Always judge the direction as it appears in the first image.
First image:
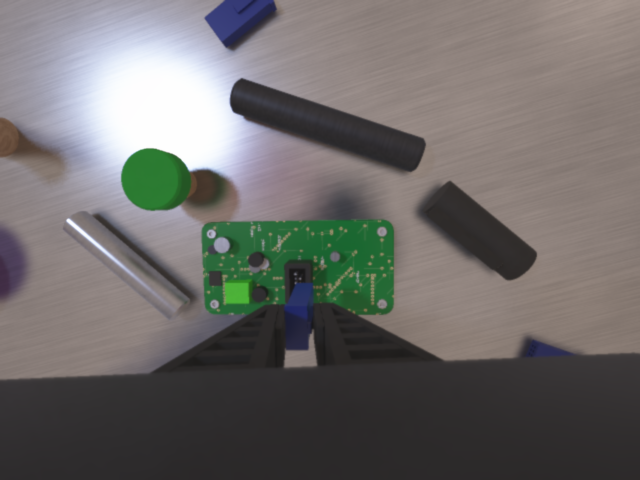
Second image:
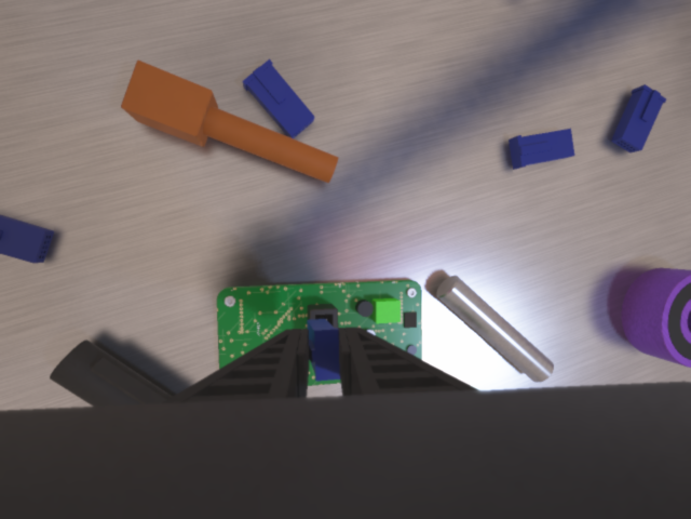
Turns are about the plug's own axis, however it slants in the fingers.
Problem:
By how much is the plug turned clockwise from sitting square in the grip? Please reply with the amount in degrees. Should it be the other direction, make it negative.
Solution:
-0.5
